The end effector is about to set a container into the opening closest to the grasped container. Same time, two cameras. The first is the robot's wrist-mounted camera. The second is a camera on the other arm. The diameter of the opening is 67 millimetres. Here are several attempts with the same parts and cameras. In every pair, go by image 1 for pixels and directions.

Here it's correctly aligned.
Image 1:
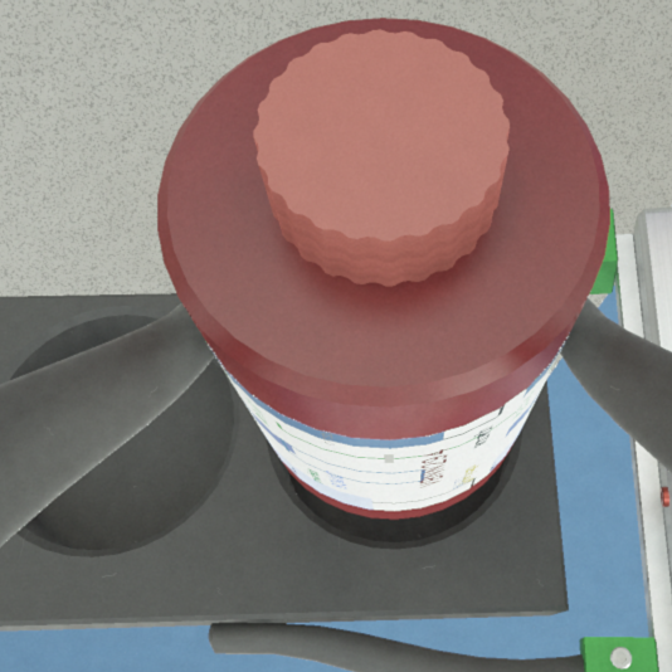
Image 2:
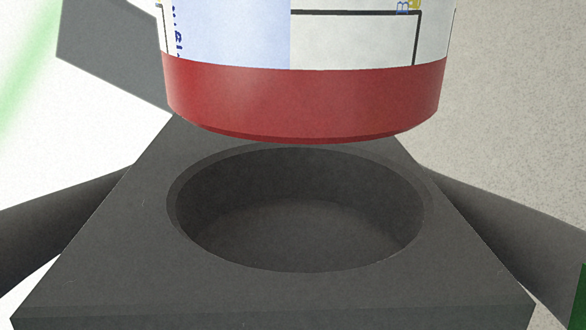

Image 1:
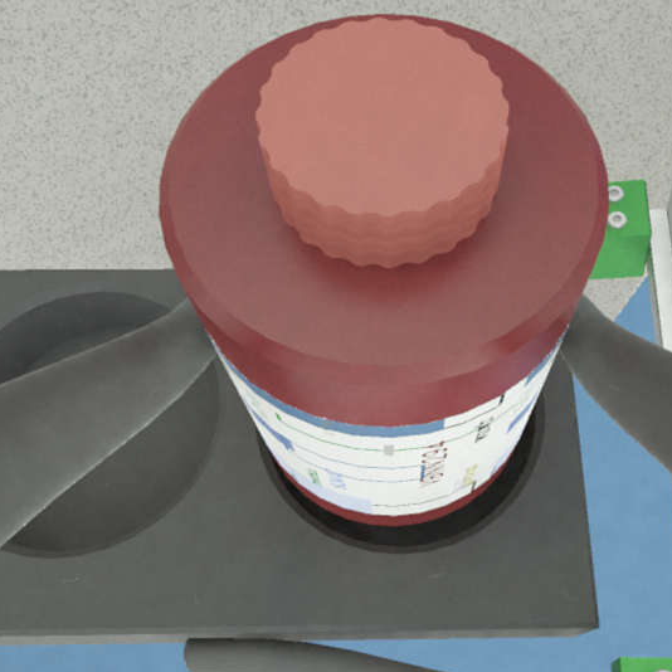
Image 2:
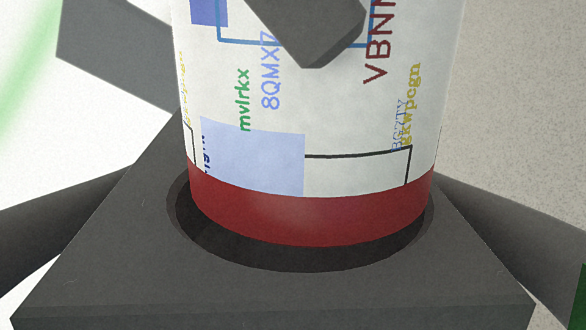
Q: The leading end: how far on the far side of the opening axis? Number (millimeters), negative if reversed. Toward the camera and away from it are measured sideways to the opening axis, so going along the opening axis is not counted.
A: 2.5
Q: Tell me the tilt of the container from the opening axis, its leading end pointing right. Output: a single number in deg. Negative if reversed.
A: 0
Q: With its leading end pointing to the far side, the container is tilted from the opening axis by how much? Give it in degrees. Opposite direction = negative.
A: 0
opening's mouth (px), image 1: [400, 406]
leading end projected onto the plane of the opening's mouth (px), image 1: [393, 396]

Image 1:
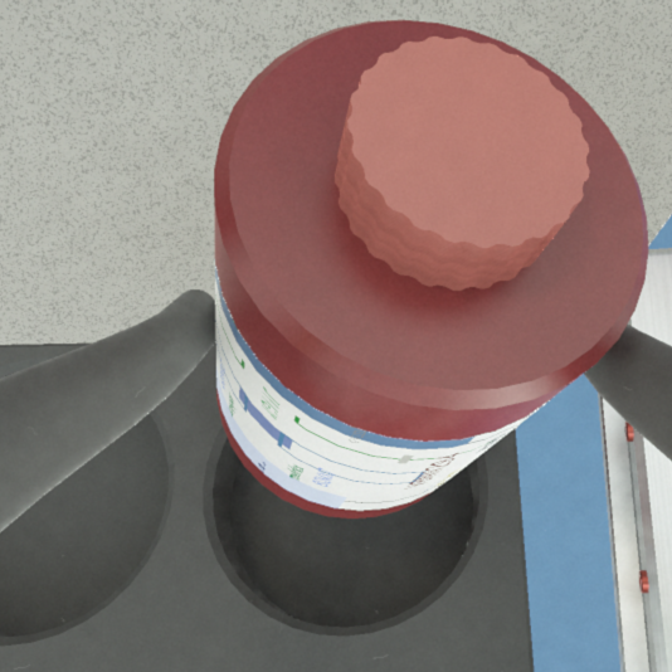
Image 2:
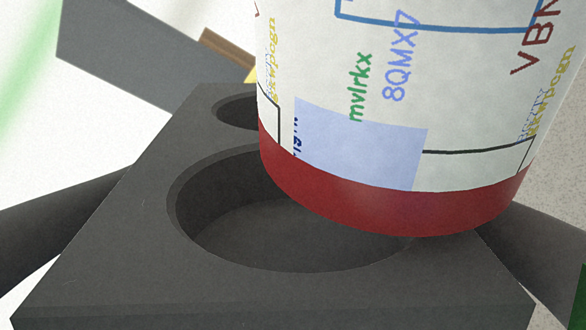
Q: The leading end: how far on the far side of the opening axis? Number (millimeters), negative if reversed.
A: 20.2
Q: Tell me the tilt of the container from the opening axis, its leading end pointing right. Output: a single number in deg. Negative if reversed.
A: -12
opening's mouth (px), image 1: [346, 483]
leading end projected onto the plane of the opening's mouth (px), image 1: [354, 402]

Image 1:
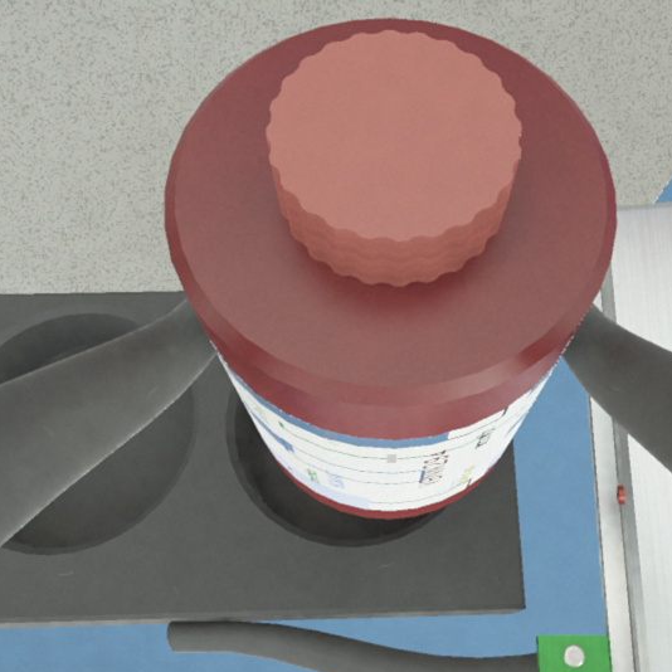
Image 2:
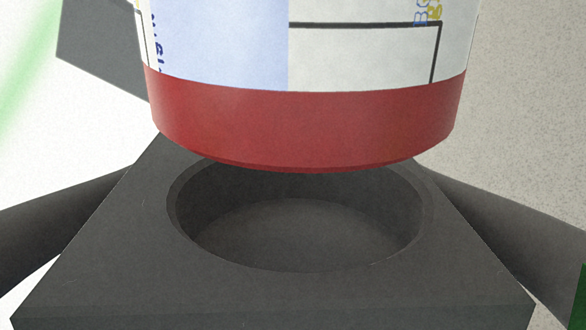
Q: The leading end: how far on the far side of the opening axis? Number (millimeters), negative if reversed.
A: -1.9
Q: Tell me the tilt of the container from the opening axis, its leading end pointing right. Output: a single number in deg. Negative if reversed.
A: -2
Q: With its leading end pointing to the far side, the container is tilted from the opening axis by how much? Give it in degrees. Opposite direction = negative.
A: 0
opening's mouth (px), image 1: [354, 415]
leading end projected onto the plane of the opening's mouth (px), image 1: [389, 417]
